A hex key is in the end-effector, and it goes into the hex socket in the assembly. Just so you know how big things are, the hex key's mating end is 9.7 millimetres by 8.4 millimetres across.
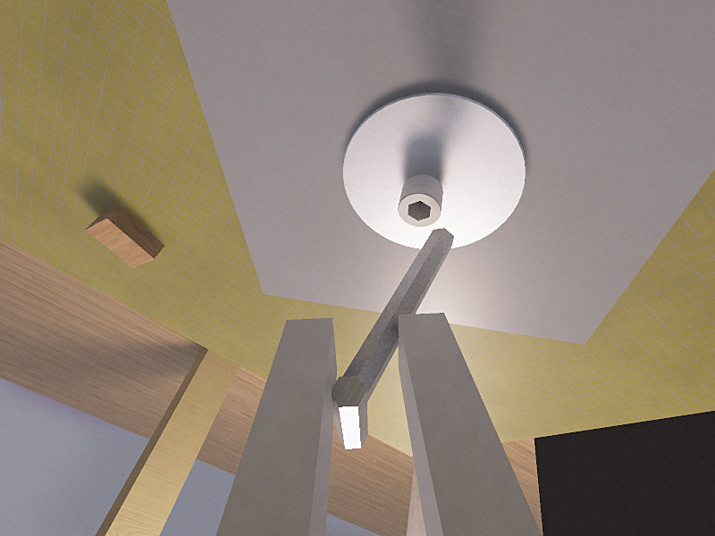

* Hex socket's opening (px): (419, 211)
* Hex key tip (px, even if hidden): (443, 236)
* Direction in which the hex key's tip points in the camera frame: [0.48, -0.65, 0.59]
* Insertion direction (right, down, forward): [0.21, -0.71, 0.67]
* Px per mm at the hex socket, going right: 2.6
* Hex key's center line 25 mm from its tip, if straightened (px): (438, 285)
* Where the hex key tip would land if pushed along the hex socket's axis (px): (444, 223)

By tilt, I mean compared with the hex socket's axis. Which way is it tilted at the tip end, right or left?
right

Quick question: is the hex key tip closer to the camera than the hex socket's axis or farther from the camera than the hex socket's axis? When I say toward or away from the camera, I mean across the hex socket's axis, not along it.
Farther

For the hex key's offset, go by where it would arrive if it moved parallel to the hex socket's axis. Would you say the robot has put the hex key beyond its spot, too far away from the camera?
Yes

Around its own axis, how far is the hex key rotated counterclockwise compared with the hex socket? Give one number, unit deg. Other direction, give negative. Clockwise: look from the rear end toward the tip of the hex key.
0
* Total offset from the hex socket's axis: 12 mm
